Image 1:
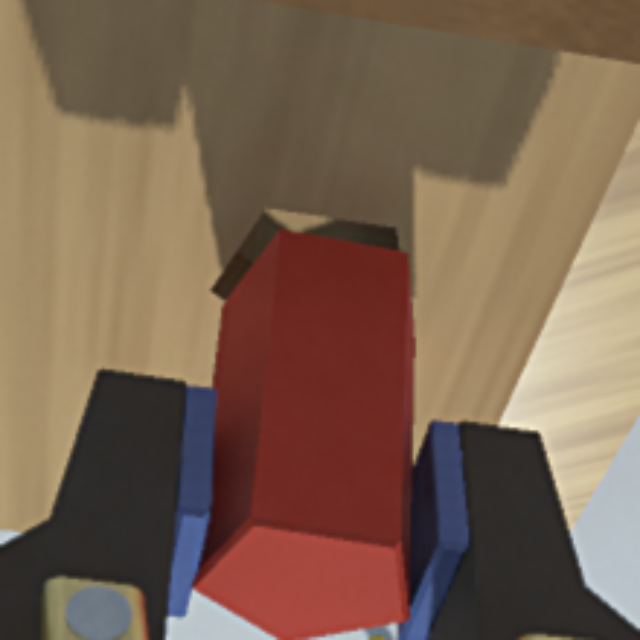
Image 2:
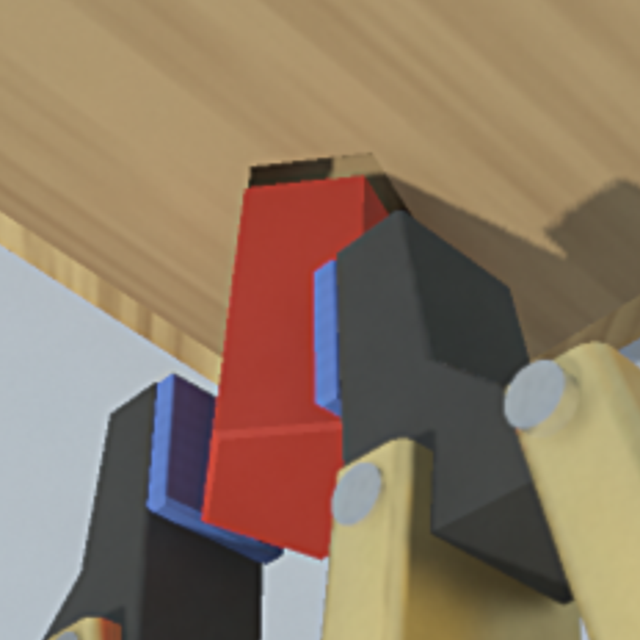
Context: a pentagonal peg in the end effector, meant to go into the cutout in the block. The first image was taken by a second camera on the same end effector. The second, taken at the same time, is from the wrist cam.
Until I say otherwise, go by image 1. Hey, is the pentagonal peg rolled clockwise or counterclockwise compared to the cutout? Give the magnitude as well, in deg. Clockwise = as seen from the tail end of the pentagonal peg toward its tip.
clockwise, 1°
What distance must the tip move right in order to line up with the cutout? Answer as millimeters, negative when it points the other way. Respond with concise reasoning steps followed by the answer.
Tip at (326, 298), cutout at (315, 281)
Gap along the axis ≈ 1.9 mm
Pushed straight in, it lands at (326, 283)
Its miss has a component of 11.5 px right
Scale that way ≈ 10.57 px/mm
Offset = 11.5 / 10.57 = 1.1 mm
Final answer: -1.1
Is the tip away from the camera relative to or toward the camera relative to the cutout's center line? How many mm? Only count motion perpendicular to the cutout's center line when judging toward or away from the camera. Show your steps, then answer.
Image 1: tip at (326, 298), cutout at (315, 281)
Image 2: tip at (317, 242), cutout at (326, 223)
Let g be the gap along the axis, d the offset away from image 1's camera, and s the offset to the right in image 1
s ≈ 1.1 mm
In image 1 it looks 1.5 mm out along the axis: 0.72 g + 0.7 d = 1.5
In image 2 it looks 1.9 mm out along the axis: 0.66 g - 0.37 d + 0.65 s = 1.9
Solving: g = 1.9 mm, d = 0.2 mm
Final answer: away, 0.2 mm
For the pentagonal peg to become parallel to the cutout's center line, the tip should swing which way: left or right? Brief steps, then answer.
Tip at (326, 298)
30 mm back along its center line: (307, 565)
If it were straight, that would be at (321, 566)
The difference has a component of 14.5 px left
At about 12.25 px/mm, that's 14.5 / 12.25 = 1.2 mm
Its tail end leans asin(1.2 / 30) = 2° that way, so its tip points right
Final answer: left
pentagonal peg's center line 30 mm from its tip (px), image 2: (303, 473)
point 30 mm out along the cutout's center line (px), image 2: (305, 456)
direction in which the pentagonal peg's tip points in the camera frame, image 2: [0.05, -0.71, 0.70]
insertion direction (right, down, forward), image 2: [0.08, -0.73, 0.68]
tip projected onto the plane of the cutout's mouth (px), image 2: (319, 229)
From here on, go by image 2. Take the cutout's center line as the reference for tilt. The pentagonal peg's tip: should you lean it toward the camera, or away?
toward
